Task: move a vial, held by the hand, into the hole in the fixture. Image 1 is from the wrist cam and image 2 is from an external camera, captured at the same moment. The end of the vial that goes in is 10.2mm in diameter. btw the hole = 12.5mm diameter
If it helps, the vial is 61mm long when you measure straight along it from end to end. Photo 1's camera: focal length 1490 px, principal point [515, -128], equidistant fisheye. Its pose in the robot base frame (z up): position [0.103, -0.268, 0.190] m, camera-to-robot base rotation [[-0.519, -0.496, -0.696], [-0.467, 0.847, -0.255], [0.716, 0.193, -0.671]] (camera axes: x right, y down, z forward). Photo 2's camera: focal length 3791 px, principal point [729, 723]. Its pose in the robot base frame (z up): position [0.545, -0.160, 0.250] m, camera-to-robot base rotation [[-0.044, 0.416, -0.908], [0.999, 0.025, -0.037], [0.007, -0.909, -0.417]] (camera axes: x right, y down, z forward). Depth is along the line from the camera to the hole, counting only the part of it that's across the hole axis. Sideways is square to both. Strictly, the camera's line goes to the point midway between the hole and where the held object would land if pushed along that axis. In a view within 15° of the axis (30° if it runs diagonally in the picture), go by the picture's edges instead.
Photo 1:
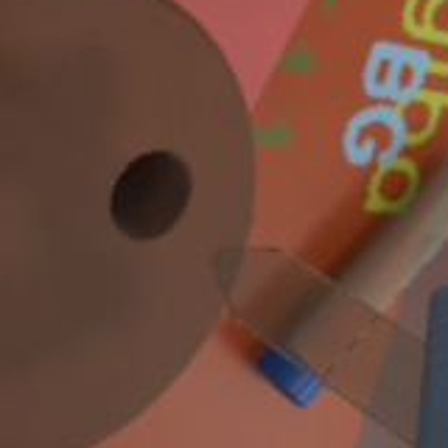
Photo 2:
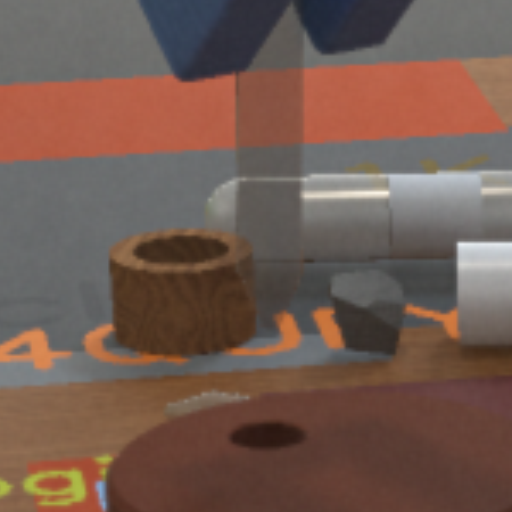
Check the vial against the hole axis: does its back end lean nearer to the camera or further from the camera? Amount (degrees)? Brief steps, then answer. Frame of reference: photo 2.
If it were straight, the vial would be seen about 71° from end-on
It's seen about 72° from end-on
Its back end leans 72 - 71 = 1° further from the camera, so its tip points nearer to the camera
Answer: further, 1°
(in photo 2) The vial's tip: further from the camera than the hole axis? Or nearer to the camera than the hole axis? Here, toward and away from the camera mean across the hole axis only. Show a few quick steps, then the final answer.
Photo 2: tip at [270, 326], hole at [268, 434]
Photo 1: tip at [218, 255], hole at [152, 196]
Let g be the gap along the axis, d the offset away from photo 2's camera, and s the offset to the right in photo 2
s ≈ 1.2 mm
In photo 2 it looks 16.9 mm out along the axis: 0.94 g + 0.34 d = 16.9
In photo 1 it looks 10.7 mm out along the axis: 0.64 g + 0.74 d + 0.19 s = 10.7
Solving: g = 18.7 mm, d = -2.0 mm
Answer: nearer
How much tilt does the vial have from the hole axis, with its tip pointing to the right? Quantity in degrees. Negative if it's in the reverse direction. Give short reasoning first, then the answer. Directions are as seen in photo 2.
Tip at [270, 326]
30 mm back along its center line: [269, 142]
If it were straight, that would be at [262, 142]
The difference has a component of 6.7 px to the right
At about 6.49 px/mm, that's 6.7 / 6.49 = 1.0 mm
Its back end leans asin(1.0 / 30) = 2° that way, so its tip points to the left
Answer: -2
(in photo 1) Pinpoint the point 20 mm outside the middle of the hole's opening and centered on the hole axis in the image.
[240, 253]
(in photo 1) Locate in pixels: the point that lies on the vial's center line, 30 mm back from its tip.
[378, 367]
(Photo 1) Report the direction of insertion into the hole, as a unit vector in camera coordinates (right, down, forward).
[-0.72, -0.19, 0.67]
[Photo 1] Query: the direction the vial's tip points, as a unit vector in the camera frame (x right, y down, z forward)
[-0.71, -0.23, 0.67]
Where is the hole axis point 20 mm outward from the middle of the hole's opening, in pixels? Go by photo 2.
[262, 315]
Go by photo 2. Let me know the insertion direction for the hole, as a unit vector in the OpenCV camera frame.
[-0.01, 0.91, 0.42]
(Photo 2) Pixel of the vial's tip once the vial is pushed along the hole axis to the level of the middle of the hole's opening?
[276, 438]
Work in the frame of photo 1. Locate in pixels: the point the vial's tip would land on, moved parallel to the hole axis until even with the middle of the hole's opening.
[136, 201]
